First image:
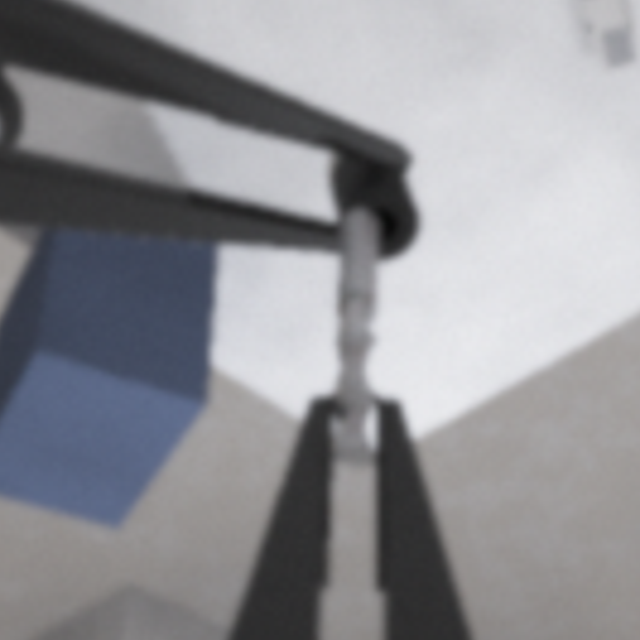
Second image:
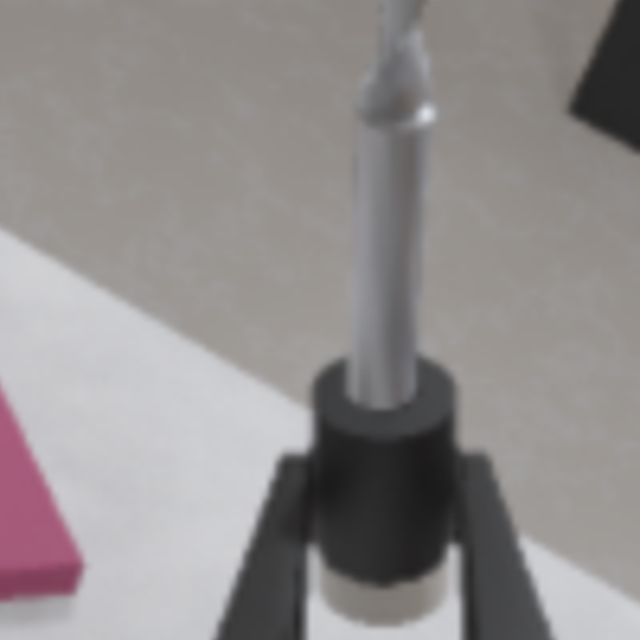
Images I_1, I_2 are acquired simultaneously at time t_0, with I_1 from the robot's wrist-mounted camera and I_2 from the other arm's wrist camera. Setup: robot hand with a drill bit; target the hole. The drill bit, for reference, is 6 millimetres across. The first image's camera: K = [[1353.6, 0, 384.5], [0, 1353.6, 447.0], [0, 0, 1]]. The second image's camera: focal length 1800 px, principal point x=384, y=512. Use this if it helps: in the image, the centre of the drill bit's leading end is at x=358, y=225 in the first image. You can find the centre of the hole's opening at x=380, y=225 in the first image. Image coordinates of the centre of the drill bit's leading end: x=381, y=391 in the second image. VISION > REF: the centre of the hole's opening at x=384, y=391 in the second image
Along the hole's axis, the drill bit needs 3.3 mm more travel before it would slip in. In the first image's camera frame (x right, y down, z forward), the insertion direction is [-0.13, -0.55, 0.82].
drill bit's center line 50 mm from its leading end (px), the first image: x=356, y=380
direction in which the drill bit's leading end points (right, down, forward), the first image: [-0.01, -0.55, 0.84]
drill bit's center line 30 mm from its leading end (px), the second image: x=393, y=110
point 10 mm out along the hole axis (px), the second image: x=384, y=301
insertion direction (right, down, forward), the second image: [0.00, 0.76, 0.65]
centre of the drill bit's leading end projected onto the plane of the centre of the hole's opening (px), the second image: x=381, y=421
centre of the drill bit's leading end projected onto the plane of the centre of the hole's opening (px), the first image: x=356, y=217

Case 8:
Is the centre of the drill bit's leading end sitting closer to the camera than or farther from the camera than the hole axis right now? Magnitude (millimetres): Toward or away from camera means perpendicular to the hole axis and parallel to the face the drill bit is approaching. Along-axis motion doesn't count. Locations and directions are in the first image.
closer, 2.7 mm

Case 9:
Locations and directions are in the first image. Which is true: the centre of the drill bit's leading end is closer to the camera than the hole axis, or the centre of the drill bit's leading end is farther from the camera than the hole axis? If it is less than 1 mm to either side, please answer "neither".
closer

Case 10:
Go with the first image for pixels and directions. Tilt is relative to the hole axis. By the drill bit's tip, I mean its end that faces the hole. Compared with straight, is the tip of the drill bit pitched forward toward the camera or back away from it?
The tip is pitched back away from the camera.

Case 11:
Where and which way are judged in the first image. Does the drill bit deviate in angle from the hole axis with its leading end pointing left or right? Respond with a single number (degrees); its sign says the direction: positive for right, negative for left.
7

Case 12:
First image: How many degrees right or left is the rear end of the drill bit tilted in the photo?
7° left.
